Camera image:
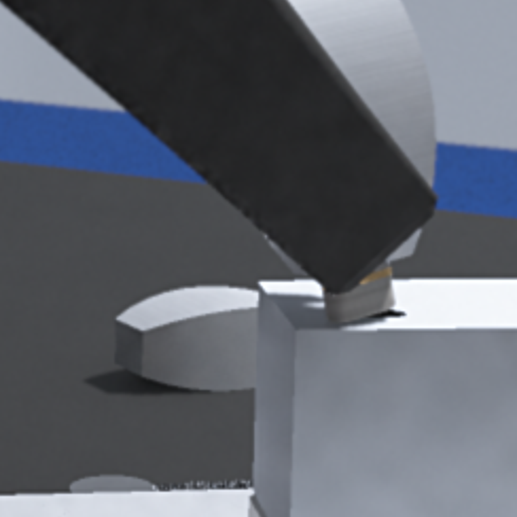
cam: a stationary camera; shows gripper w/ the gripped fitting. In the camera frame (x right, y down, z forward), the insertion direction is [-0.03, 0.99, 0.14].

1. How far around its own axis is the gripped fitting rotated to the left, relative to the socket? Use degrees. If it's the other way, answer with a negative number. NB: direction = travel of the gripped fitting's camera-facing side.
-25
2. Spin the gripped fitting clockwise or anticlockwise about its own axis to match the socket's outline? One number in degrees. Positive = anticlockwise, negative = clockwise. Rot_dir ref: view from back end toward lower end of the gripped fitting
-25
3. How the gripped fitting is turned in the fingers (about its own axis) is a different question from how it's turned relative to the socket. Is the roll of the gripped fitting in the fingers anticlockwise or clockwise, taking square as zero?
Anticlockwise
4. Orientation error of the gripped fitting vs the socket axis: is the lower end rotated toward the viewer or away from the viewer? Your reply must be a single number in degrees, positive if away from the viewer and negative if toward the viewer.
-2
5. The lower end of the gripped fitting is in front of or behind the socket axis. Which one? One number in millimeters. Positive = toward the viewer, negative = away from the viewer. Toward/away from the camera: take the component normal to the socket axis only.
4.8
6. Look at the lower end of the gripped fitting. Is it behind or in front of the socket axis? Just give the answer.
In front
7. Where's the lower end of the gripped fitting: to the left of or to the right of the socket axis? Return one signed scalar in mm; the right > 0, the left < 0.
-0.8
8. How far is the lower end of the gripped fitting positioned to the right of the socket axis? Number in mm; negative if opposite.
-0.8
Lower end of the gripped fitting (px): (362, 313)
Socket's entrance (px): (368, 313)
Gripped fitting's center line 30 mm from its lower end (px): (321, 86)
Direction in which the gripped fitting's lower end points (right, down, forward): [0.17, 0.98, 0.10]
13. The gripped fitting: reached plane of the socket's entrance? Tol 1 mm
Yes
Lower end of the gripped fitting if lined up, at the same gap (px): (368, 306)
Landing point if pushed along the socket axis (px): (362, 321)
